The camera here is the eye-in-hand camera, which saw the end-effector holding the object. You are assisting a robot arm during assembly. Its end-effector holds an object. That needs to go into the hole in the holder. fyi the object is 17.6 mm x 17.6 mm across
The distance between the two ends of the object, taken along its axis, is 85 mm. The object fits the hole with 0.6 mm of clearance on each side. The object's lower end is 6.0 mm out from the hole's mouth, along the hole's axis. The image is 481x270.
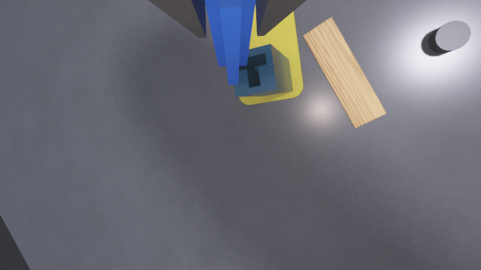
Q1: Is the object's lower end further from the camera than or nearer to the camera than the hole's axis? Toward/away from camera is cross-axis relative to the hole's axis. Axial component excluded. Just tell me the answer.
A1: further
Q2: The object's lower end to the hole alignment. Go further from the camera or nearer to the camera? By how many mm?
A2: nearer, 10.5 mm
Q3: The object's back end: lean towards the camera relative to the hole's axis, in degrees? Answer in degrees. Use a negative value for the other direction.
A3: 17
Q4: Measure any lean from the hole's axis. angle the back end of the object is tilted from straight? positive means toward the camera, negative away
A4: +17°
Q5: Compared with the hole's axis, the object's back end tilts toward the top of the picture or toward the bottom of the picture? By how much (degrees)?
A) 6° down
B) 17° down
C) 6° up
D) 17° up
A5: D
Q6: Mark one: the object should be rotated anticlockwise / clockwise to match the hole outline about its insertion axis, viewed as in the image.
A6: anticlockwise
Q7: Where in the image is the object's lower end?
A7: (232, 70)
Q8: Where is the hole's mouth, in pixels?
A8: (252, 71)
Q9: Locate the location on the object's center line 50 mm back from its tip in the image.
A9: (231, 33)
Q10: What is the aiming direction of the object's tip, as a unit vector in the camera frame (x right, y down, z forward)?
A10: [-0.02, 0.05, 1.00]
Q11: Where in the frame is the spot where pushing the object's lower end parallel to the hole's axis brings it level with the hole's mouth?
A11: (236, 71)
